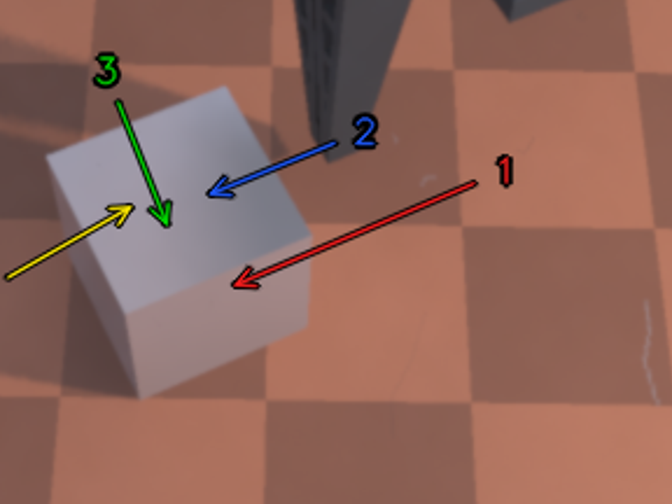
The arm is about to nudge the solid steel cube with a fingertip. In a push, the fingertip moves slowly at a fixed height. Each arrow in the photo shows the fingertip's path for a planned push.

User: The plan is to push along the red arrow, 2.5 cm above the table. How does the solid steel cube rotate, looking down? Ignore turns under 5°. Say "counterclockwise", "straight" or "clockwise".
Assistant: clockwise
